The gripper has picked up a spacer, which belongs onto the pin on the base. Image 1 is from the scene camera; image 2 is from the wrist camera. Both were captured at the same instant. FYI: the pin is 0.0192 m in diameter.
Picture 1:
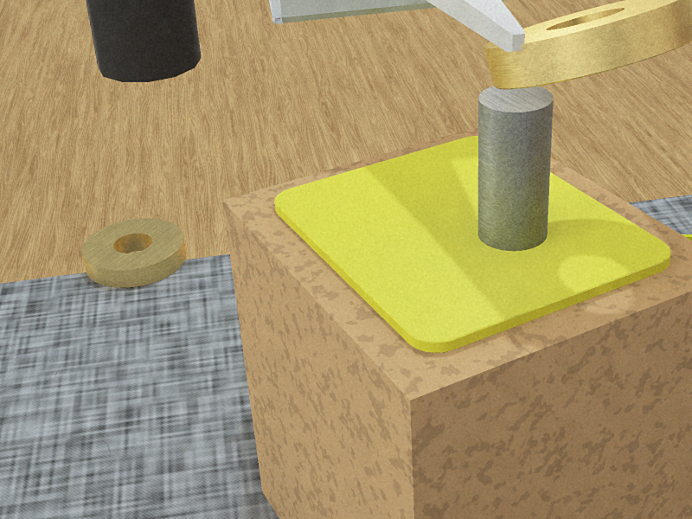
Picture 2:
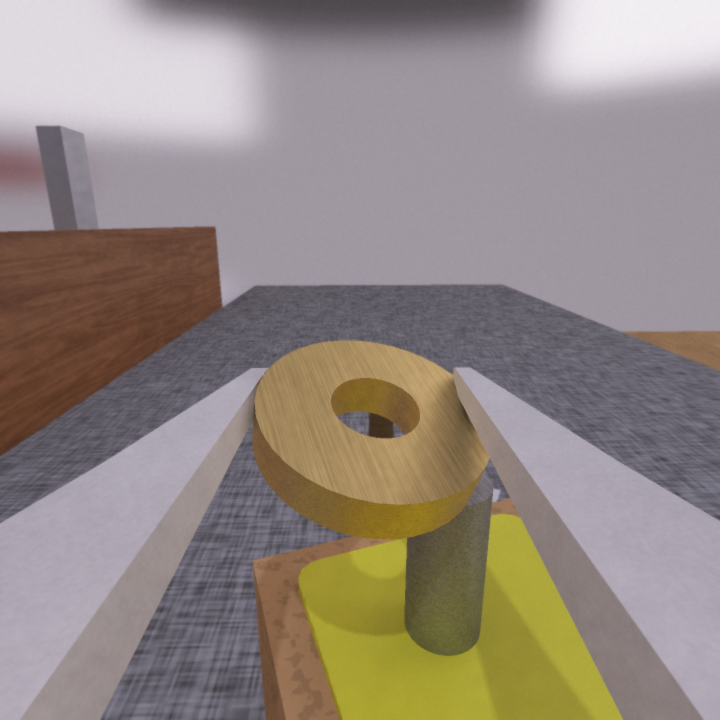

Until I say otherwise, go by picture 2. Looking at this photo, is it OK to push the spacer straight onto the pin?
No. Swing the spacer's top 12 degrees left and 17 degrees farther from the camera, pivoting on its bottom. Shift the spacer 19.5 mm right and 0.6 mm closer to the camera. Then slide it straight on.
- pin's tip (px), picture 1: (515, 97)
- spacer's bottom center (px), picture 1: (594, 59)
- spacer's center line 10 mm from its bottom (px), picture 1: (585, 21)
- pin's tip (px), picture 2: (450, 481)
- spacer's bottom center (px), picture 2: (367, 440)
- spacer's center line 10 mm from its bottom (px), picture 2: (375, 407)
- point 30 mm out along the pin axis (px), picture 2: (458, 357)
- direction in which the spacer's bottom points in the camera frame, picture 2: [-0.18, 0.81, 0.56]
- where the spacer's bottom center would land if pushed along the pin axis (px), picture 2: (366, 475)
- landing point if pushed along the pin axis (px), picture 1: (591, 93)
